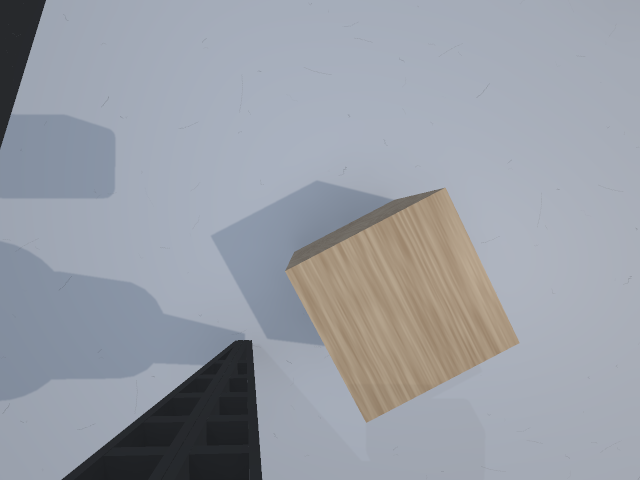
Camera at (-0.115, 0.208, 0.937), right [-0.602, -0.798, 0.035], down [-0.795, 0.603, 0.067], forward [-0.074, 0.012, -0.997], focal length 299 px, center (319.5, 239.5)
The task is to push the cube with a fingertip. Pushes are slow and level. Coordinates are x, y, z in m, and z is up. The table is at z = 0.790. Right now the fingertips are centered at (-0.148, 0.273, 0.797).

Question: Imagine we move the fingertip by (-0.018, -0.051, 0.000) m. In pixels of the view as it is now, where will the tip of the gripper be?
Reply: (351, 323)

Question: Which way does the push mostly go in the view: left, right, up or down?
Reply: right

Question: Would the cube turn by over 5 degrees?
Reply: Yes.
